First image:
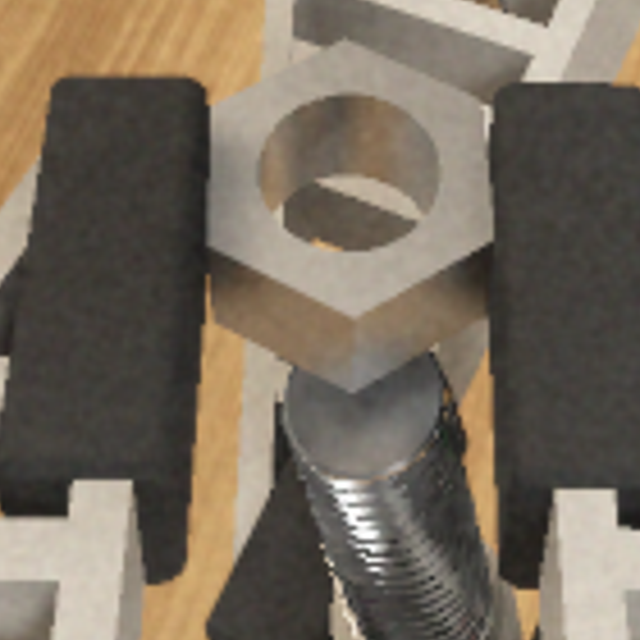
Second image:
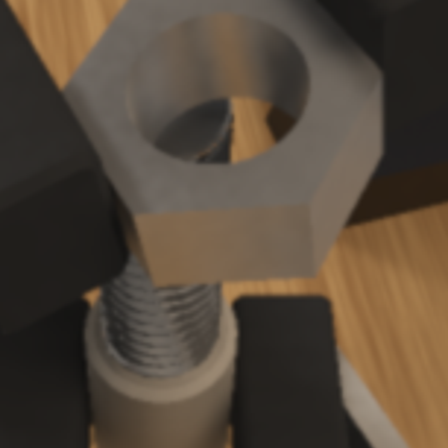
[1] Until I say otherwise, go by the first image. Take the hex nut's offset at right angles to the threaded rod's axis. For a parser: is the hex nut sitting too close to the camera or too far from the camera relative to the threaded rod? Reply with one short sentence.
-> It is too far from the camera.
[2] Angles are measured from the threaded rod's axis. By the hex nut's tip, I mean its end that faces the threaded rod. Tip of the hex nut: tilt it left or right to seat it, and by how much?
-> Right by 8°
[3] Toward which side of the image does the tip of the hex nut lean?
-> Left
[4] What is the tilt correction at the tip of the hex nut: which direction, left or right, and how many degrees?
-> Right, 8°
